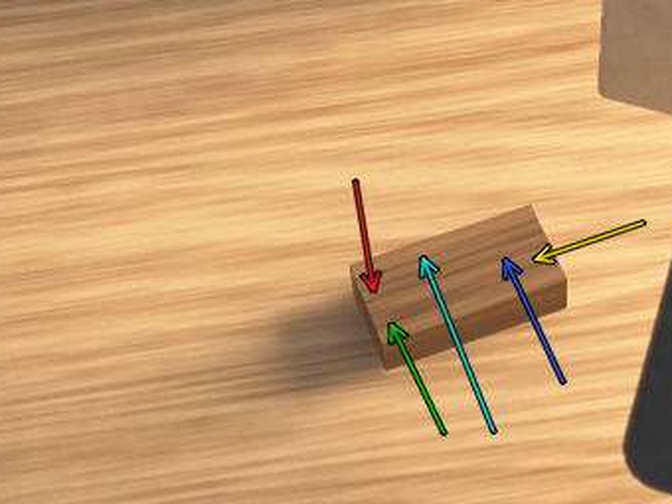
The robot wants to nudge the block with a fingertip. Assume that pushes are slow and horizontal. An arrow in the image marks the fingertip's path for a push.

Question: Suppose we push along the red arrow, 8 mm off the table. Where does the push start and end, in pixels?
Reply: From (355, 181) to (373, 289)

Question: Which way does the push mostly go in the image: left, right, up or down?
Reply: down

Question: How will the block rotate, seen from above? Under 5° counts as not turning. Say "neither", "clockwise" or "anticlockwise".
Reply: anticlockwise
